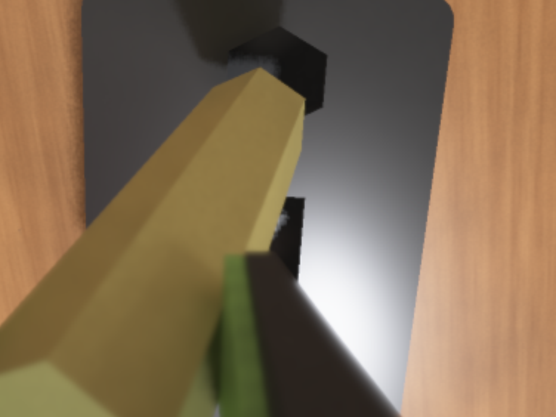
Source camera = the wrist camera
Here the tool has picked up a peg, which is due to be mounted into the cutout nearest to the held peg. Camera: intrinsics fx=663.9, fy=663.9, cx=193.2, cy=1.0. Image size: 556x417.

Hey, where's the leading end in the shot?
(256, 118)
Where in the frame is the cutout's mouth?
(276, 79)
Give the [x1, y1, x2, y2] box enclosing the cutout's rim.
[226, 28, 326, 127]
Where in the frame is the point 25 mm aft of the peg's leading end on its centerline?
(227, 169)
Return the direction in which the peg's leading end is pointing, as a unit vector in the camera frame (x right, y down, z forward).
[0.27, -0.15, 0.95]
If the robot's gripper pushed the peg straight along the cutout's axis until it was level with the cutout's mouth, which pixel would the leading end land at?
(253, 90)
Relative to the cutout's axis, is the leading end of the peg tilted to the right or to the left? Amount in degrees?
12° right
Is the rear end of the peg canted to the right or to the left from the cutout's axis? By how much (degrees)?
12° left
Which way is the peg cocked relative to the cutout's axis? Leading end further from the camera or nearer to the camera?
further
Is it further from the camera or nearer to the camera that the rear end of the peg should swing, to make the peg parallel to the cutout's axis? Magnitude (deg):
8° further
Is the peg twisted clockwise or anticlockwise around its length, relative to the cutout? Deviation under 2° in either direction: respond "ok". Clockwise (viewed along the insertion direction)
ok
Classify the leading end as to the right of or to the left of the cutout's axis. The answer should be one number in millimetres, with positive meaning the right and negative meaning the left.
-5.0
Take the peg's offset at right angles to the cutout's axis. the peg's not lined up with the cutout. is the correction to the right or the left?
to the right
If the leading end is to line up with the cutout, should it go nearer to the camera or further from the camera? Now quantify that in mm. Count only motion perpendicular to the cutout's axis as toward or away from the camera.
1.7 mm nearer
